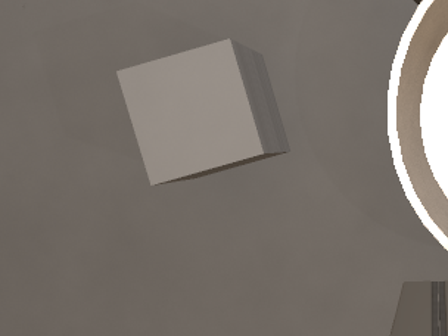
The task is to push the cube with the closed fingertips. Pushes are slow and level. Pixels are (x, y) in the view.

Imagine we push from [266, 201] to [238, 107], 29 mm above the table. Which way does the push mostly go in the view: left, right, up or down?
up

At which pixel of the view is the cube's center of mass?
[211, 114]

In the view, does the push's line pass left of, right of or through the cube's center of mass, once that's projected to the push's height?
Right of it

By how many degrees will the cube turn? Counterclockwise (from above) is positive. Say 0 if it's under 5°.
31
